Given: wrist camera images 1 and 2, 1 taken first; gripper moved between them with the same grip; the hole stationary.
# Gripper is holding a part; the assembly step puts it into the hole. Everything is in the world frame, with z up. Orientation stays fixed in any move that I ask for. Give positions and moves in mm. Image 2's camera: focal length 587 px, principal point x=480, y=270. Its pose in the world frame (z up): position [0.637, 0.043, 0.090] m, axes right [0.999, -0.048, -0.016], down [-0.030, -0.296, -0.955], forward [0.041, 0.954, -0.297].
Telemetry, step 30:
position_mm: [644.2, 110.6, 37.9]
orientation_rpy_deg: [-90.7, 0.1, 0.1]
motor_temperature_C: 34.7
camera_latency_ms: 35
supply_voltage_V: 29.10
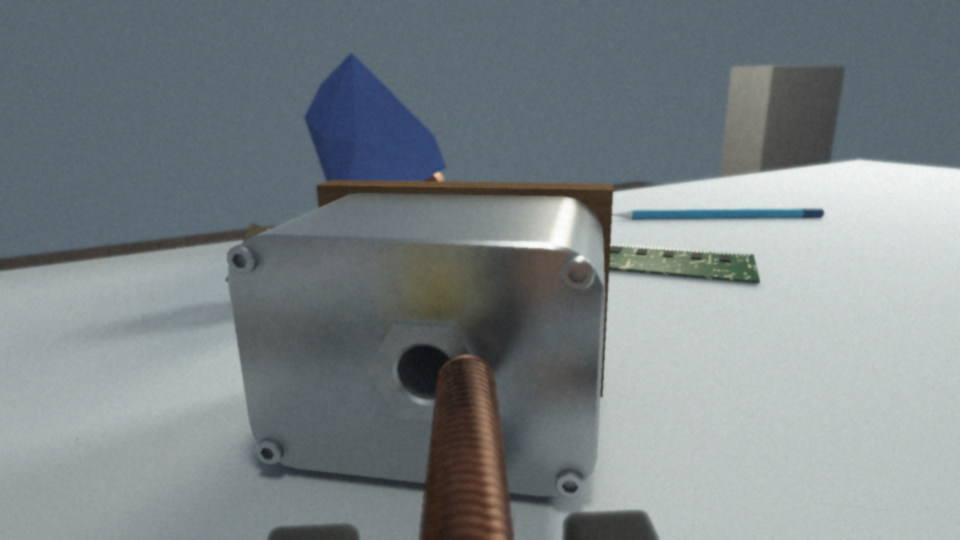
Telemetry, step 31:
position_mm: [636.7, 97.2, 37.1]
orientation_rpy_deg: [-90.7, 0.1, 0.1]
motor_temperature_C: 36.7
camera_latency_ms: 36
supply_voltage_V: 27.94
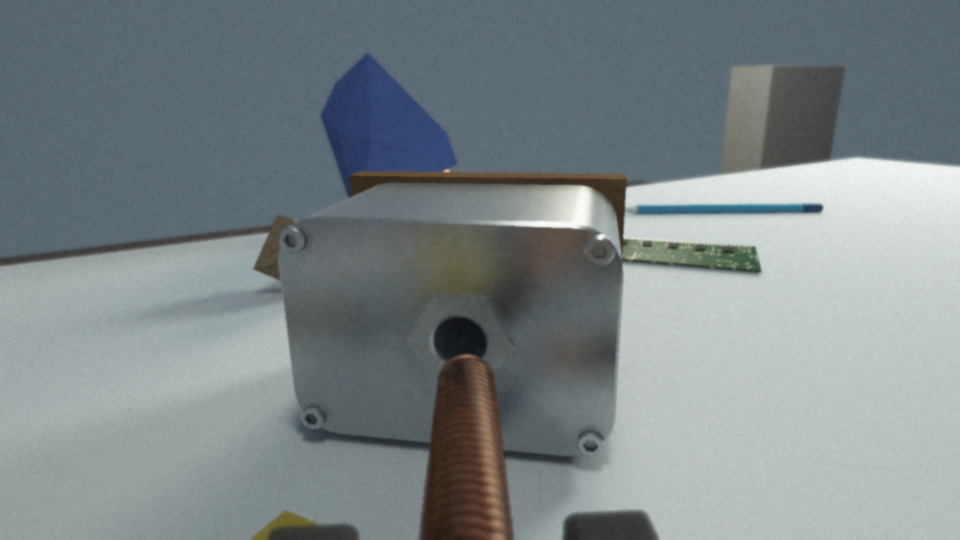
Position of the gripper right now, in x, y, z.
[636.7, 97.2, 37.1]
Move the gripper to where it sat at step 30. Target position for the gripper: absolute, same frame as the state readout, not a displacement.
[644.2, 110.6, 37.9]
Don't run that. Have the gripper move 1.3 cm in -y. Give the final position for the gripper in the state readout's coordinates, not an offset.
[636.7, 84.2, 37.1]
